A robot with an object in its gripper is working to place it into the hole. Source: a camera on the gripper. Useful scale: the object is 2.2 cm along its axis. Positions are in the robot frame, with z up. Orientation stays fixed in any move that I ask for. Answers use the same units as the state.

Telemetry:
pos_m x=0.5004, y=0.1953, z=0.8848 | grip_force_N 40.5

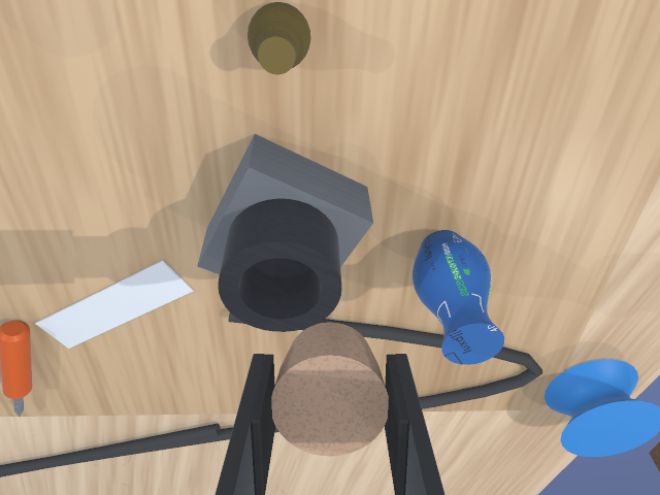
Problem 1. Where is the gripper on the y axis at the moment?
0.1953 m
